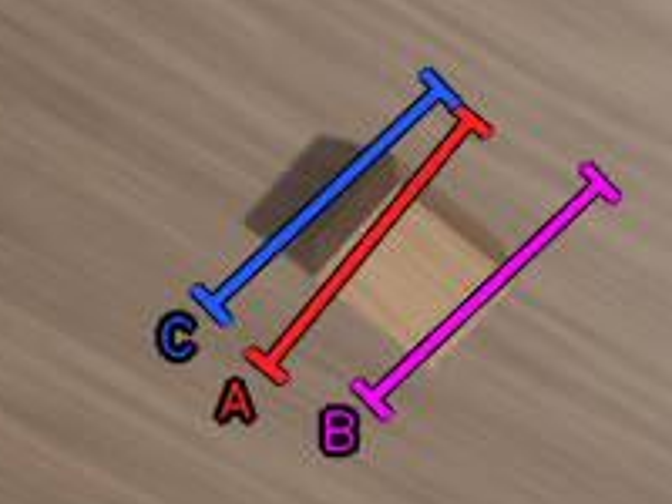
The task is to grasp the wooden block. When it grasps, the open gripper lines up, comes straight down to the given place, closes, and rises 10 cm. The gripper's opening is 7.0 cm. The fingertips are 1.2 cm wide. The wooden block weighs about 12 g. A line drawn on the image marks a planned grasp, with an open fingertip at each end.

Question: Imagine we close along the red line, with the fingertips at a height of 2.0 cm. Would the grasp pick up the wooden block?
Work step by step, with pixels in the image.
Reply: Open fingertips: (266, 365) and (470, 119)
Way in: clear.
The fingers overlap it by 0.3 cm from their tips.
Width at the pads: 2.6 cm
Once gripped, the pads press on it head-on.
Weight: about 12 g
Center of mass: (412, 259), 1.2 cm horizontally from the middle of where it's gripped
The pads can hold that.
Answer: Yes
